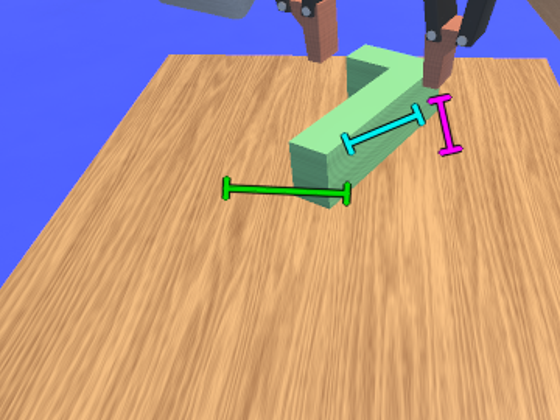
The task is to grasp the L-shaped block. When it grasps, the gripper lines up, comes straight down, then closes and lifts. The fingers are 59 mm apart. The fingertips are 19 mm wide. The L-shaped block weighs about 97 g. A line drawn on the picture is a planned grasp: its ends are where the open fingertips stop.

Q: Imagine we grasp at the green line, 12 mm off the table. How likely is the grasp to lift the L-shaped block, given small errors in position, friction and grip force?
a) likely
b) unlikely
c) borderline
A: b
